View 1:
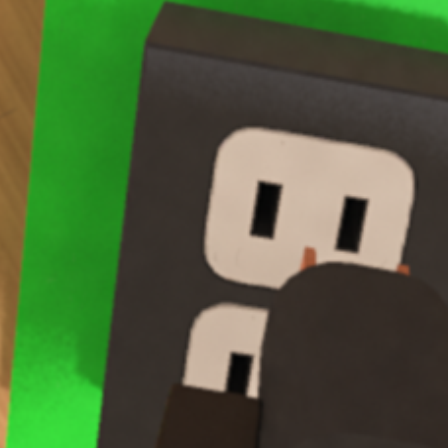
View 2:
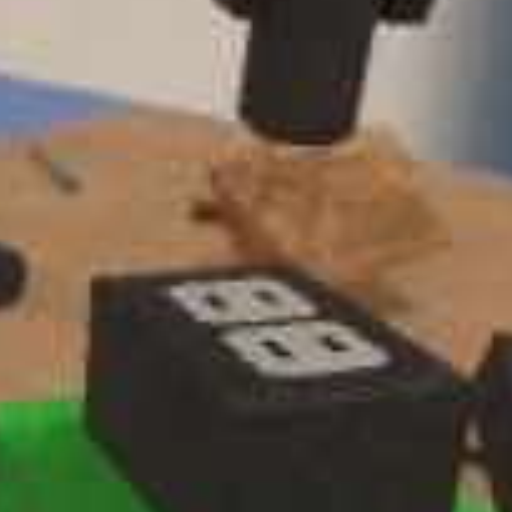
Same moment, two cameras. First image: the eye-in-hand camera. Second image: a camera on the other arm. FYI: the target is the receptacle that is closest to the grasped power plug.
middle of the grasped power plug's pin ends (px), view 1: [351, 276]
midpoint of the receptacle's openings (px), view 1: [308, 217]
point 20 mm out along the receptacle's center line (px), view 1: [311, 260]
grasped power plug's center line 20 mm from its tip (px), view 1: [355, 343]
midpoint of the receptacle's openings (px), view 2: [241, 299]
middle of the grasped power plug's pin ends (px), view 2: [278, 217]
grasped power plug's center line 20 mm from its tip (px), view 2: [294, 126]
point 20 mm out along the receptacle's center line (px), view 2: [251, 210]
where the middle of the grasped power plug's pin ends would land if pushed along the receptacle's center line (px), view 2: [269, 300]
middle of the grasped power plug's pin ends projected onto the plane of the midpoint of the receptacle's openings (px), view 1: [346, 234]

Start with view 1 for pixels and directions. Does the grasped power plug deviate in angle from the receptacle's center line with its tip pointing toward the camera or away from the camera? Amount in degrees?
5.3 deg toward

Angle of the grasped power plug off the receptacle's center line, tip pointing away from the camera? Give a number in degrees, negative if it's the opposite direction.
-5.3

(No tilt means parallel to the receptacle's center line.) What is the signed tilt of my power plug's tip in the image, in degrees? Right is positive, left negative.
1.5°

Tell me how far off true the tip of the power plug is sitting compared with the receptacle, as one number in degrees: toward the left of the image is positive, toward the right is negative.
-1.5°

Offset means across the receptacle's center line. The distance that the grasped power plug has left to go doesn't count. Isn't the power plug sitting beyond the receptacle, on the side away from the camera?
Yes

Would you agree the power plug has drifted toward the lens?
No

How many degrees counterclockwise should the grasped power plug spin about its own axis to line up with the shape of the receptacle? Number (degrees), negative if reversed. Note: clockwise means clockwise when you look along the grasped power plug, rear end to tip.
1.7

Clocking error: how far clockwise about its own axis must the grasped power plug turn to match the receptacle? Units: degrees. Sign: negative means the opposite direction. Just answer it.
-1.7

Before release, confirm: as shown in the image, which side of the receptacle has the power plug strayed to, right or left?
Right

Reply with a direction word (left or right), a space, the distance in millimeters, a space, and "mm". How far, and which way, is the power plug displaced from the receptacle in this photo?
right 5.2 mm
